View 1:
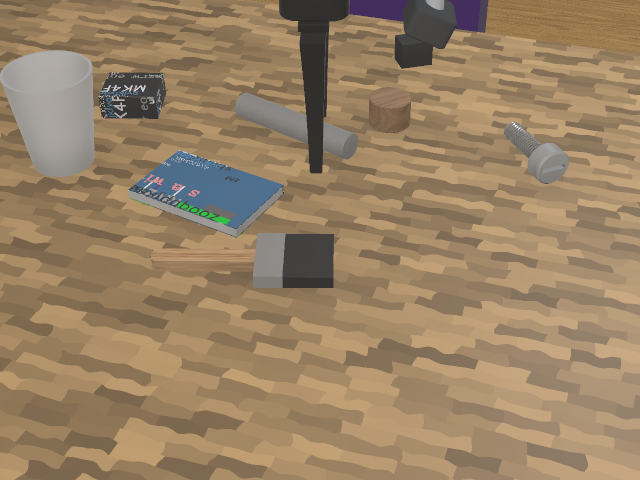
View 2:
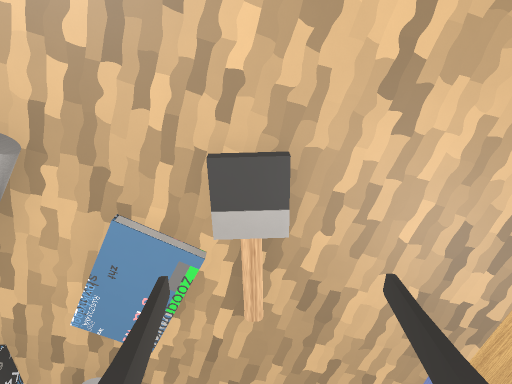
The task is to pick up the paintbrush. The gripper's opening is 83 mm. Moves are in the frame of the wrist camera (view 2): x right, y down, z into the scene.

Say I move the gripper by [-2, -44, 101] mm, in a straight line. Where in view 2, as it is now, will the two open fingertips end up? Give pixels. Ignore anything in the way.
[206, 179] and [322, 179]

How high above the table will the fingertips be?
28 mm

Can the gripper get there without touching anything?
Yes
